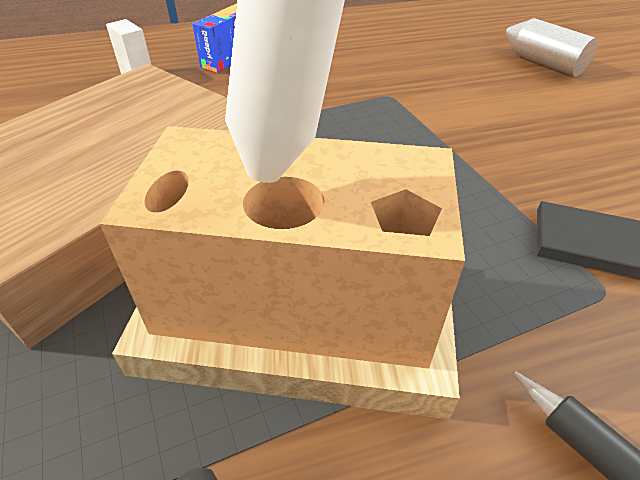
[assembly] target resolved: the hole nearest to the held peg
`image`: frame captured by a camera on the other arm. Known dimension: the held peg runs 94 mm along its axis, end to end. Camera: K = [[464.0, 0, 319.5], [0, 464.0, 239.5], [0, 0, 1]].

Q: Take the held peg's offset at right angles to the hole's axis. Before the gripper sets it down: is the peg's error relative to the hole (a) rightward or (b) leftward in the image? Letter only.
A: b
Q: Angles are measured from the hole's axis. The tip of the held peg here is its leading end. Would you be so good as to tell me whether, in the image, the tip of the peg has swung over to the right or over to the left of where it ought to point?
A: It has swung 13° over to the left.
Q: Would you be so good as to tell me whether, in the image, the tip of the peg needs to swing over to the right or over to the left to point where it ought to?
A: It needs to swing 13° over to the right.
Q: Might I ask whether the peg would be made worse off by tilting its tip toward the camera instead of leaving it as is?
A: Yes
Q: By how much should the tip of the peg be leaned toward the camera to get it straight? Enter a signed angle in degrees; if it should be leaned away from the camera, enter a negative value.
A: -11°
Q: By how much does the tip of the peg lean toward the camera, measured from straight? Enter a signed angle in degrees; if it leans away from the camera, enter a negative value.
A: 11°
